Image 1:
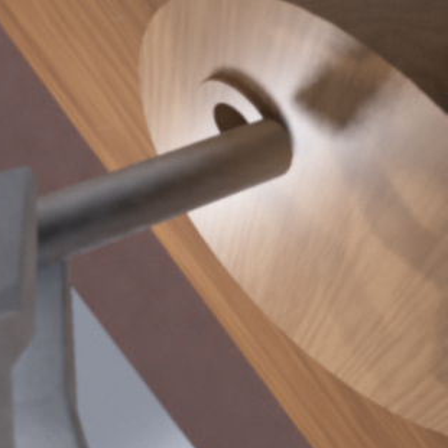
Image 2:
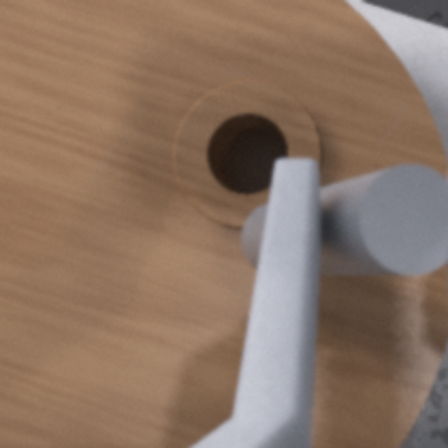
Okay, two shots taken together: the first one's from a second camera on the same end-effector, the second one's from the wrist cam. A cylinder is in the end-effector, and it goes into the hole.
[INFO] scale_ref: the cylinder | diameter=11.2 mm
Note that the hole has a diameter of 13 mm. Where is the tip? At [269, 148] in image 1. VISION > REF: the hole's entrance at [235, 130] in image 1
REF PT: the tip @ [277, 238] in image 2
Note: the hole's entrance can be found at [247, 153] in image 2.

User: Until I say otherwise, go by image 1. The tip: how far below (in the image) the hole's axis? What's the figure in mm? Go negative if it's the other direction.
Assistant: +6.6

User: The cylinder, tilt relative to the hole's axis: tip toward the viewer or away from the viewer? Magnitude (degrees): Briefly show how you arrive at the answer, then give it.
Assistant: If it were straight, the cylinder would be seen about 63° from end-on
It's seen about 50° from end-on
Its tail end leans 63 - 50 = 13° toward the viewer, so its tip points away from the viewer
So: 13 deg away

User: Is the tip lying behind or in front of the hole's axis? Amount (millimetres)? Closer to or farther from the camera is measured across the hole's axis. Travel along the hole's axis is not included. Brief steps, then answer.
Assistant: Tip at [269, 148], hole at [235, 130]
Gap along the axis ≈ 3.1 mm
Pushed straight in, it lands at [282, 138]
Its miss has a component of 32.5 px toward the viewer
Scale that way ≈ 2.54 px/mm
Offset = 32.5 / 2.54 = 12.8 mm
So: 12.8 mm in front

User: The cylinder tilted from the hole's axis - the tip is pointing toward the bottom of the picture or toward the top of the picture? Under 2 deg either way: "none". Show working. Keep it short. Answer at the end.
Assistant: Tip at [269, 148]
30 mm back along its center line: [133, 198]
If it were straight, that would be at [139, 239]
The difference has a component of 37.3 px toward the top of the picture
At about 5.76 px/mm, that's 37.3 / 5.76 = 6.5 mm
Its tail end leans asin(6.5 / 30) = 13° that way, so its tip points toward the bottom of the picture
So: down
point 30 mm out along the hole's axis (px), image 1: [116, 212]
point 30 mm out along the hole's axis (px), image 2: [219, 132]
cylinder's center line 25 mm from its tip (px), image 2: [319, 232]
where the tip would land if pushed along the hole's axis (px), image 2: [279, 238]
